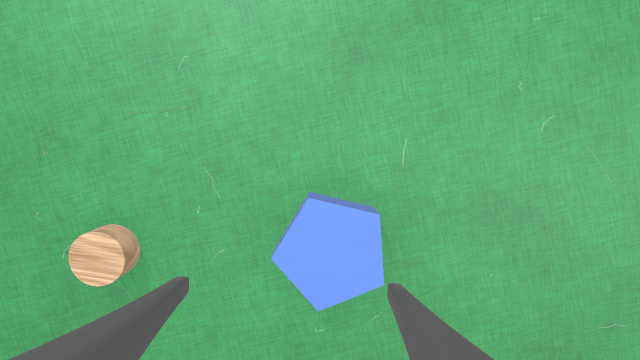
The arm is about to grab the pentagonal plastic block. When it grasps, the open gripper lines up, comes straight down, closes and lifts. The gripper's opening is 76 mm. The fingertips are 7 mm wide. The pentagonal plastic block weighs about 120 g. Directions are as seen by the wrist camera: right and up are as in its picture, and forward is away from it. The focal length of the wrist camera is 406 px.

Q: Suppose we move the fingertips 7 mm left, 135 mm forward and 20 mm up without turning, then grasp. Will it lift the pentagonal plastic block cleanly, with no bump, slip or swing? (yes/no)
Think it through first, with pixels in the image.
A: Open fingertips: (240, 207) and (346, 211)
Their height above the table: 17 mm
Way in: a finger hits the pentagonal plastic block at (352, 218).
Answer: no

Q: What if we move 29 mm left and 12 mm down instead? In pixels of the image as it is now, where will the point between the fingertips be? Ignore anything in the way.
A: (212, 318)

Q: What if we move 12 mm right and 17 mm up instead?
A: (319, 242)

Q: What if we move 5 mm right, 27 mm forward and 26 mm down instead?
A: (304, 330)

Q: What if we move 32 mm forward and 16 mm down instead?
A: (293, 303)

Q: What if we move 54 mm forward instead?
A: (296, 259)

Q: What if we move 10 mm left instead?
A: (263, 287)

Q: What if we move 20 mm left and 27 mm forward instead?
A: (248, 271)

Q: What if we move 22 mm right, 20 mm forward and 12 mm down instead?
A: (342, 302)
